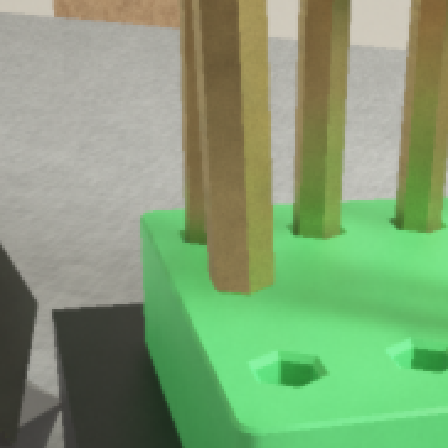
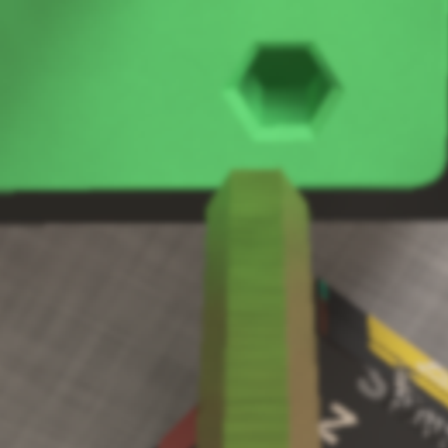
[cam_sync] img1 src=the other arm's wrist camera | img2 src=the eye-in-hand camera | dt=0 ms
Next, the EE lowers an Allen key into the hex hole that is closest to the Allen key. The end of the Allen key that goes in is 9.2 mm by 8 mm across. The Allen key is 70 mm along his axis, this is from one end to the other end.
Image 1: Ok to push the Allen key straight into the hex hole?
Not yet. Tilt the Allen key's rear end 2.3 degrees to the right, pivoting on its leading end. Shift the Allen key 7 mm to the right and 1 mm nearer to the camera. Then slide it straight in.
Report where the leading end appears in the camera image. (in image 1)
[241, 283]
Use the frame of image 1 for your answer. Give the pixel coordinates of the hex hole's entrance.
[288, 368]
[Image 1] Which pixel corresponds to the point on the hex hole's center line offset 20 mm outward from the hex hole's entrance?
[291, 230]
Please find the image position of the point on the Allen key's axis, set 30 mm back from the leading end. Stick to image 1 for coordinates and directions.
[231, 51]
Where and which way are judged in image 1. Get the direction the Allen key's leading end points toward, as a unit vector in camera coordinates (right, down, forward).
[-0.01, 0.86, 0.52]
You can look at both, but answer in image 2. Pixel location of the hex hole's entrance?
[284, 91]
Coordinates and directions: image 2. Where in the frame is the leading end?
[257, 203]
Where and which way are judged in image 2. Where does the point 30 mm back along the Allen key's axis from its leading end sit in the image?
[258, 394]
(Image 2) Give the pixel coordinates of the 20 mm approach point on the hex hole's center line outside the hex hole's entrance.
[282, 181]
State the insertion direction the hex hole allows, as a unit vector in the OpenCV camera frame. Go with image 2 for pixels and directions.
[-0.01, -0.39, 0.92]
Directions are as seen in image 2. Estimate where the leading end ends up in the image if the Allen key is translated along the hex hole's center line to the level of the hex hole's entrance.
[259, 148]
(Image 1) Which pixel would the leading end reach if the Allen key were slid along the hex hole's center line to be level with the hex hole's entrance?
[241, 364]
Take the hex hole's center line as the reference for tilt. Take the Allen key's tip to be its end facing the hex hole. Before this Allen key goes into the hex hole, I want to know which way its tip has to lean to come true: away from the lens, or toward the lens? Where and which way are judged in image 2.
Away from the lens
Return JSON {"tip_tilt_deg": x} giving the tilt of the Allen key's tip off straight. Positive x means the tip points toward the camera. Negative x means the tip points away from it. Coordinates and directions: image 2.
{"tip_tilt_deg": 2.7}
